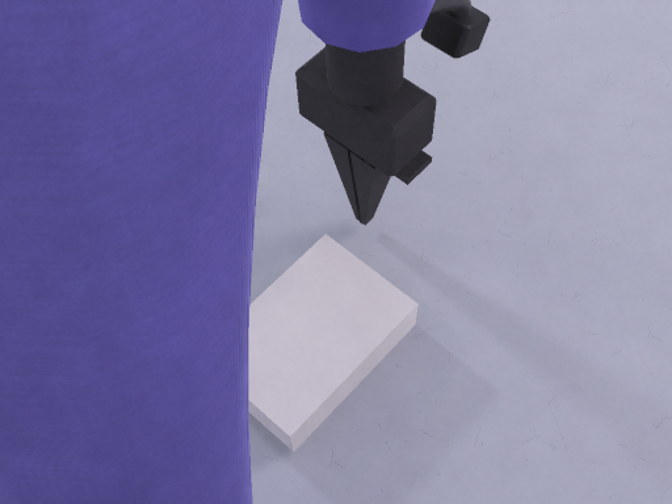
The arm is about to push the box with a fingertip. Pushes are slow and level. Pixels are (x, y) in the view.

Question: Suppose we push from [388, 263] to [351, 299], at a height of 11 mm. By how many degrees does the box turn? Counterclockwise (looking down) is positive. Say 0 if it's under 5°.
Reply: 0
